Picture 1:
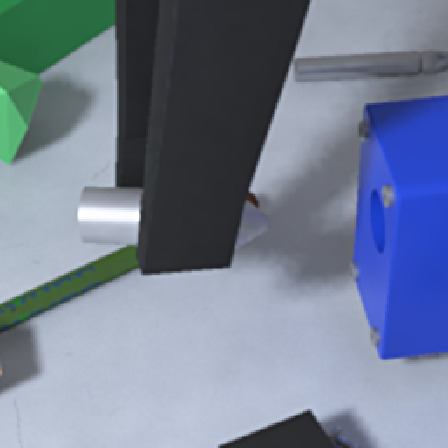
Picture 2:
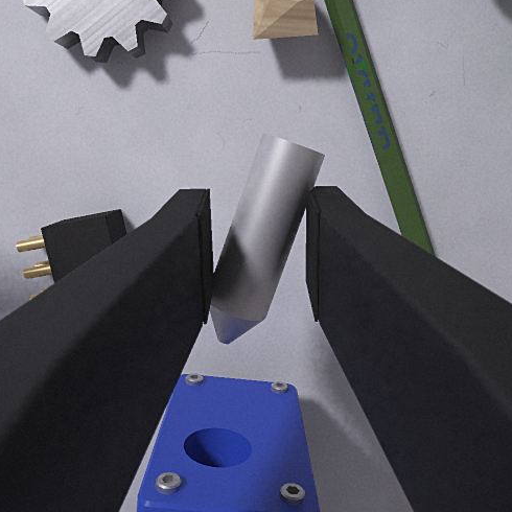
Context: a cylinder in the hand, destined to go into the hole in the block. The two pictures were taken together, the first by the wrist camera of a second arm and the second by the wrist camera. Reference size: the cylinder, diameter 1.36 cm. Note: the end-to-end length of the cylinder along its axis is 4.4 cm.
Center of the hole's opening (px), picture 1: (377, 221)
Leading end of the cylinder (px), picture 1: (269, 222)
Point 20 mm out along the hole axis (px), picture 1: (297, 231)
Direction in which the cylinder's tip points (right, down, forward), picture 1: [1.00, 0.05, -0.06]
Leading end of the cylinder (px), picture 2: (223, 341)
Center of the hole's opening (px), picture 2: (218, 446)
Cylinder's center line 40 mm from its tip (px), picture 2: (286, 164)
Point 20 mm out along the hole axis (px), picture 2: (226, 363)
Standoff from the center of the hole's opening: 27 mm
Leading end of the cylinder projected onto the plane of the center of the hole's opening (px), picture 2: (211, 458)
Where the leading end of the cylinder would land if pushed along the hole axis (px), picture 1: (379, 209)
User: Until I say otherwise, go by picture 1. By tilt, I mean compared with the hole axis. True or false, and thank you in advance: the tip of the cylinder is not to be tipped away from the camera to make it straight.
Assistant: False
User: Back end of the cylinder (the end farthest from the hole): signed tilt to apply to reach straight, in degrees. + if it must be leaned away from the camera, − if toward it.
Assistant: -9°
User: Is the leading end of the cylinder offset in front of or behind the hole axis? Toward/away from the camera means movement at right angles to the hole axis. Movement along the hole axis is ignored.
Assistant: In front
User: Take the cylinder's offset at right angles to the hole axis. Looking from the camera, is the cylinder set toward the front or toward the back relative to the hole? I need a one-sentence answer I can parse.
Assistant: It is set toward the front.
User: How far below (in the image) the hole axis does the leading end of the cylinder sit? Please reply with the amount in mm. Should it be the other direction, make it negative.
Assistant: -3
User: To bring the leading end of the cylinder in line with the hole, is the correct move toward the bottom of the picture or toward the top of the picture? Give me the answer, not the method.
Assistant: Down
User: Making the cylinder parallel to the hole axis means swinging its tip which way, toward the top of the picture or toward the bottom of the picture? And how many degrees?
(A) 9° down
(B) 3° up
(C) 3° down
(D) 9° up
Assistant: D
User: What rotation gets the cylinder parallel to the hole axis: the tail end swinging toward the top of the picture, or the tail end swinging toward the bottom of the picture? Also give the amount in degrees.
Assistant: Down, 9°
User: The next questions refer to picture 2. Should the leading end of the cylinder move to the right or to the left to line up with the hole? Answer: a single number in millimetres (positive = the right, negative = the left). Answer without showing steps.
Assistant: +1
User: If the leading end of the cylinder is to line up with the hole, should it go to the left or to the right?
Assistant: Right
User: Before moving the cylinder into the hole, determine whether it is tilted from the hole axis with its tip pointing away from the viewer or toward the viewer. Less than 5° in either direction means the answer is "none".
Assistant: none
